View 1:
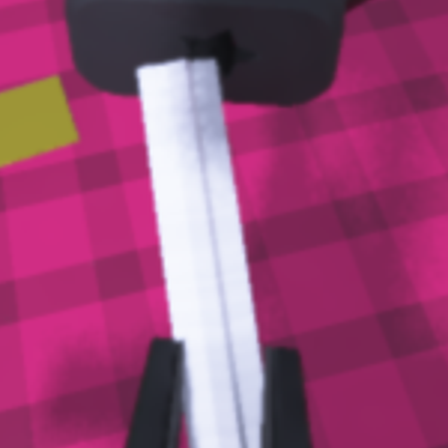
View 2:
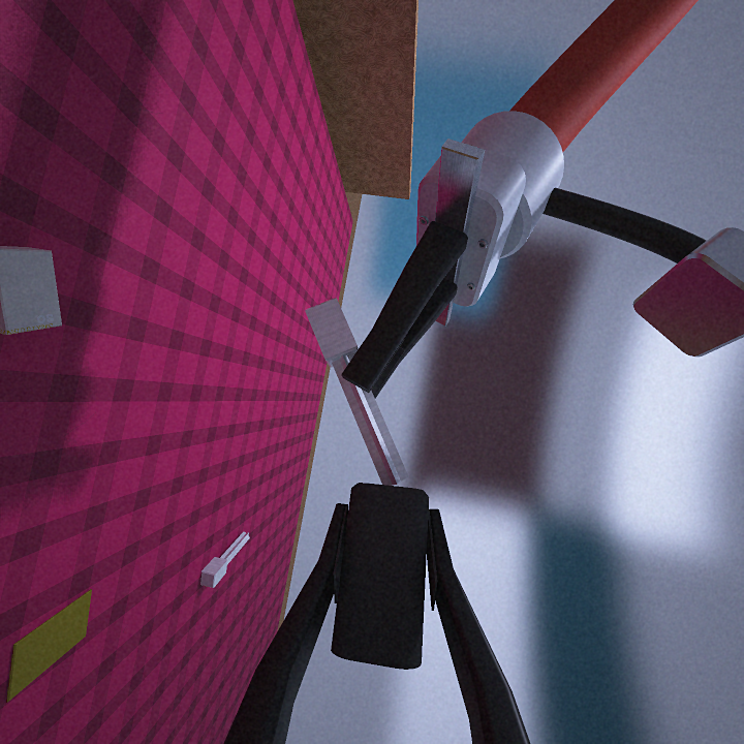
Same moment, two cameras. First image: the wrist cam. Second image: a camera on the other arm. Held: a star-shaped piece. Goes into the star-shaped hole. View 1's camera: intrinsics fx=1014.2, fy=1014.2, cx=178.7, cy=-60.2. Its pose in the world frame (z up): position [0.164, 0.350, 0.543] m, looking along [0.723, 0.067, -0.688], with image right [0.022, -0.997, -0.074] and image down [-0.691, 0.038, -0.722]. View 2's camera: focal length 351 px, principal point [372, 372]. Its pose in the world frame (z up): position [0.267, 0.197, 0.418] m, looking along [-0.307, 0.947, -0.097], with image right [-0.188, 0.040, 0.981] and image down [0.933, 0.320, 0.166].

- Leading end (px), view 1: [173, 66]
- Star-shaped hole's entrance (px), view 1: [215, 54]
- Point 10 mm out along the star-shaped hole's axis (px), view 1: [211, 108]
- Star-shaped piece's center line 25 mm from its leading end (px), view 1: [197, 233]
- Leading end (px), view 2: [396, 482]
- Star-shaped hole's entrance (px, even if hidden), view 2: [393, 489]
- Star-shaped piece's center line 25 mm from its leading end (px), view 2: [374, 430]
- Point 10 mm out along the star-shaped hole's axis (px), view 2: [394, 465]
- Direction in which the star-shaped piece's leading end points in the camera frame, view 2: [0.39, 0.90, -0.19]
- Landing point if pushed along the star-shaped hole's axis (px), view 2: [395, 490]
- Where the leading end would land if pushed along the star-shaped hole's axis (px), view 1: [175, 47]

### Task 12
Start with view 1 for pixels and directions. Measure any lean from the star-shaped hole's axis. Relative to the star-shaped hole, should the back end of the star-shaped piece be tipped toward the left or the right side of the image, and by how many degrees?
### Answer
Toward the left side, 13.6 degrees

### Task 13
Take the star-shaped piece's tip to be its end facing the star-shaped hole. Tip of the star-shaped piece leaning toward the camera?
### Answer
Yes

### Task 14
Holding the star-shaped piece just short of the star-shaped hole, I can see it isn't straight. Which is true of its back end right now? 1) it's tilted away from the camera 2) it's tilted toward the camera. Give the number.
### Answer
1

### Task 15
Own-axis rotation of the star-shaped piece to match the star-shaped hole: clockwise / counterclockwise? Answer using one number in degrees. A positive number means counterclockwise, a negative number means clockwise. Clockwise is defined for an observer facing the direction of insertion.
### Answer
-3.3
